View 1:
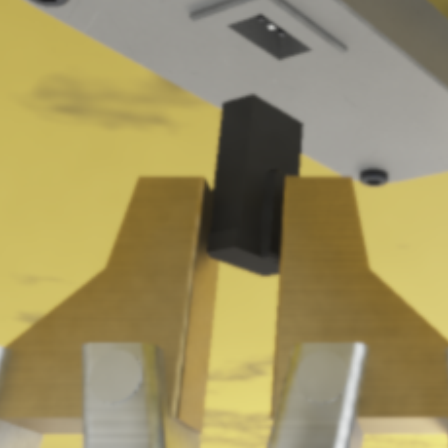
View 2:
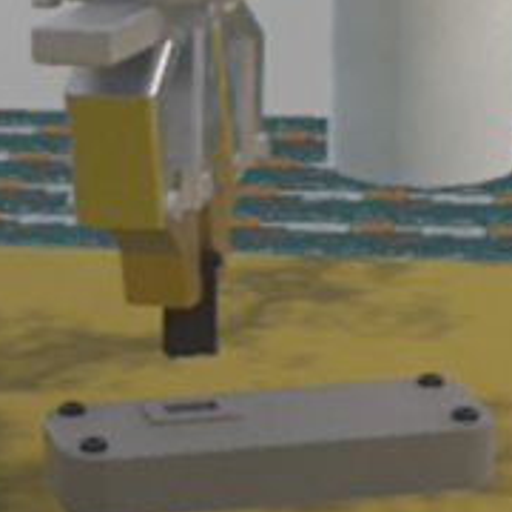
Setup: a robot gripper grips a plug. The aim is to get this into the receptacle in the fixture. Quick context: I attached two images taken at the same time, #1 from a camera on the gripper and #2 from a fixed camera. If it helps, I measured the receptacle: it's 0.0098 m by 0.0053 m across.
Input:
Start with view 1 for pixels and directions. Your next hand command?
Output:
It's lined up and straight, so push it straight in.
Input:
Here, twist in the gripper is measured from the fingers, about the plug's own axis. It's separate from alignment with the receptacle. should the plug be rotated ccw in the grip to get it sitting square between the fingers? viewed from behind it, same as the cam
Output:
no
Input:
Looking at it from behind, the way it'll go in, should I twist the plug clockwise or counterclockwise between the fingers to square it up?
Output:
clockwise
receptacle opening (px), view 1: [270, 38]
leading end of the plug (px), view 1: [264, 111]
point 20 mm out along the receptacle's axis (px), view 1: [256, 196]
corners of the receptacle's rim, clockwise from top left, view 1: [226, 25], [261, 13], [312, 50], [279, 60]
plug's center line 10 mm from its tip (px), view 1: [256, 193]
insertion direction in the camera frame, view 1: [0.01, -0.91, 0.42]
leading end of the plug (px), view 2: [190, 353]
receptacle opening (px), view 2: [191, 407]
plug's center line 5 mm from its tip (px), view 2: [189, 326]
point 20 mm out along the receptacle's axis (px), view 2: [189, 296]
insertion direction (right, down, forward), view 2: [0.00, 0.95, 0.32]
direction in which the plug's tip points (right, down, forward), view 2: [0.00, 0.95, 0.33]
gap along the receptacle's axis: 9.7 mm
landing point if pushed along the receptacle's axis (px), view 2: [190, 407]
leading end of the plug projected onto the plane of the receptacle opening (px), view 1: [270, 38]
